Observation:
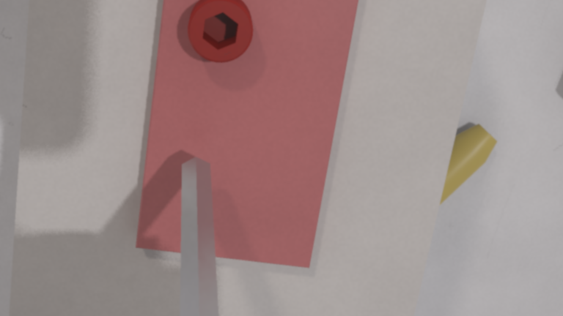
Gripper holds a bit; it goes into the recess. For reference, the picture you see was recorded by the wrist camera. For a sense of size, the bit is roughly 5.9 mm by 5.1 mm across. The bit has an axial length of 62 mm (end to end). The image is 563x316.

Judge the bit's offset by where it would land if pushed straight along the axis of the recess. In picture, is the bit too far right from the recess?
No
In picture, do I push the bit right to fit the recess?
Yes
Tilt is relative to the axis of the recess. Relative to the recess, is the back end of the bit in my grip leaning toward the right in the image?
Yes
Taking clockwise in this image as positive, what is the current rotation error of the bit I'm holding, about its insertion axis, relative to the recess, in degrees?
-8°
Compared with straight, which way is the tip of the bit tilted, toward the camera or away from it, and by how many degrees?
Toward the camera, 7°
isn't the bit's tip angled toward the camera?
yes
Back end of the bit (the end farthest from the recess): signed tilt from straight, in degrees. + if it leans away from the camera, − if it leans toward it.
7°
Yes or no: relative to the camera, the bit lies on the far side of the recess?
Yes
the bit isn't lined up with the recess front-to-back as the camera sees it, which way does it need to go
forward, toward the camera
